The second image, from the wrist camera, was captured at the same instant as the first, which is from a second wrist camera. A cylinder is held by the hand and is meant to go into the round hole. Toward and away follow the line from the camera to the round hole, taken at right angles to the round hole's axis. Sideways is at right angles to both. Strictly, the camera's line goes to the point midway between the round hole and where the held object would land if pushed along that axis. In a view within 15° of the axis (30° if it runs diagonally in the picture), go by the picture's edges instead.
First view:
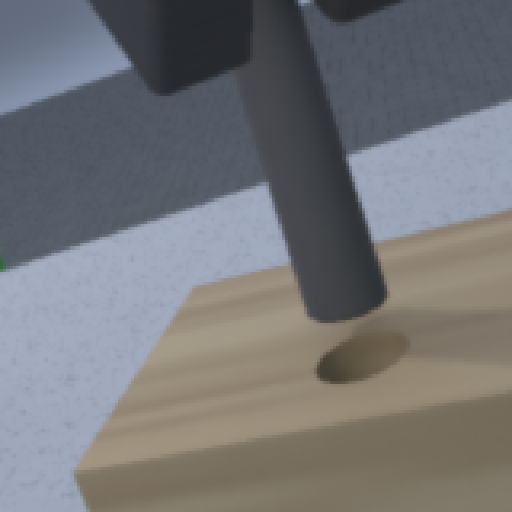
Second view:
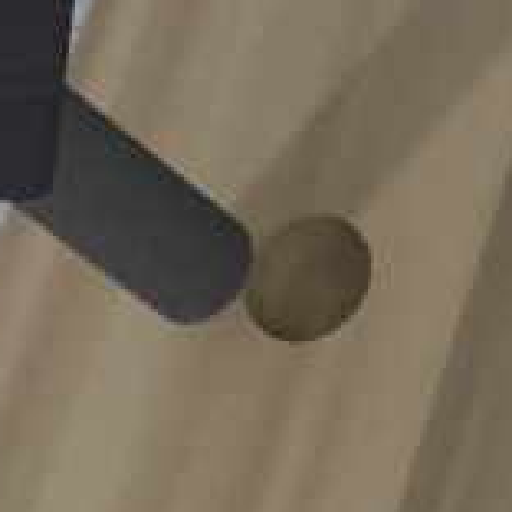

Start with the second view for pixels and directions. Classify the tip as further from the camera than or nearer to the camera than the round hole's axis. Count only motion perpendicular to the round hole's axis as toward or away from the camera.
further
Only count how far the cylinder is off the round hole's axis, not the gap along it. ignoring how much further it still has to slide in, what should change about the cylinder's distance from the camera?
make it closer
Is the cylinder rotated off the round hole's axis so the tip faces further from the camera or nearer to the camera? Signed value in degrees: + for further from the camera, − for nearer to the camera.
-7
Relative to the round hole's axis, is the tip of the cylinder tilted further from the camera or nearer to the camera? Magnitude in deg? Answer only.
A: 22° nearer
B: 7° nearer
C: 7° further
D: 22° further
B
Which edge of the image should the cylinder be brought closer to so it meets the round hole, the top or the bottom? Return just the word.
top
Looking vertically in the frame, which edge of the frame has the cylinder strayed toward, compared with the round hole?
The bottom edge
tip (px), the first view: (348, 307)
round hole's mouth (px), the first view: (361, 356)
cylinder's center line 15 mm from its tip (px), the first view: (302, 155)
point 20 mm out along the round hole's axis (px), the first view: (280, 154)
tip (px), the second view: (204, 272)
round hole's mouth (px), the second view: (306, 277)
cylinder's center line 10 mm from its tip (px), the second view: (109, 199)
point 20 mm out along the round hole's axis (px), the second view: (134, 140)
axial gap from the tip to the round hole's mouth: 2 mm
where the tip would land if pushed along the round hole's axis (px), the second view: (222, 285)
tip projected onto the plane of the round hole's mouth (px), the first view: (357, 328)
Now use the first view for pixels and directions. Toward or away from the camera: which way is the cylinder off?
Away from the camera
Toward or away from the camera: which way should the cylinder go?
Toward the camera
